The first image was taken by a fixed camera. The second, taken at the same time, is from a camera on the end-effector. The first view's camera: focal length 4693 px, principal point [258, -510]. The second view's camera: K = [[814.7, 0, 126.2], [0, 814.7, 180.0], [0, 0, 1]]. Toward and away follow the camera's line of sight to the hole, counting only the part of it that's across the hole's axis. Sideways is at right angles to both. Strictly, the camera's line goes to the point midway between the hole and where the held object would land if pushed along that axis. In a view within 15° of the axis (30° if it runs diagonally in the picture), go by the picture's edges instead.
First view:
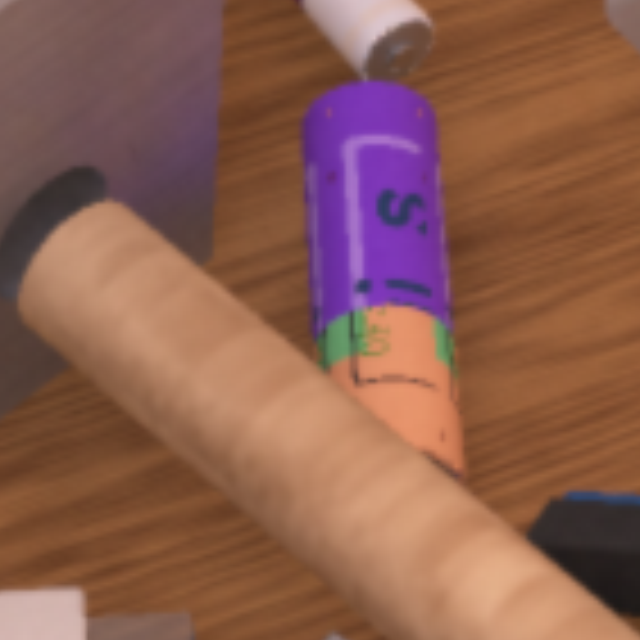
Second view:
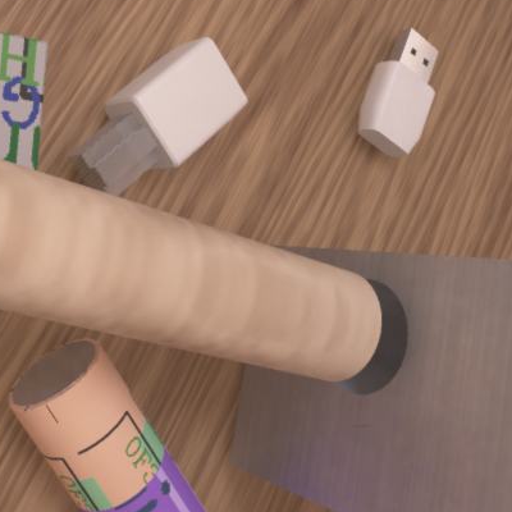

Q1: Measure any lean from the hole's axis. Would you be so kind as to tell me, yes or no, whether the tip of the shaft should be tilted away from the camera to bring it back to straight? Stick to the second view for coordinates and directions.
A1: No
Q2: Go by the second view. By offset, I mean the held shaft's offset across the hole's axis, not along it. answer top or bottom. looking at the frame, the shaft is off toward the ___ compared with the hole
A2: top
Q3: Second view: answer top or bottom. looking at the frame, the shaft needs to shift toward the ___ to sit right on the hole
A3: bottom
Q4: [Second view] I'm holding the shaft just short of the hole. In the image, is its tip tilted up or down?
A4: Down
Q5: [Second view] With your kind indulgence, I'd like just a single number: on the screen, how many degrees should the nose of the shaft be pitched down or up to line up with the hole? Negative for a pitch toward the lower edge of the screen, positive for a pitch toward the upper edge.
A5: +3°
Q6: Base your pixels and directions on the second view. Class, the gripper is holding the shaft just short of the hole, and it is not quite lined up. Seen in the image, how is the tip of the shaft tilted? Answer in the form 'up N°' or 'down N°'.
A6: down 3°
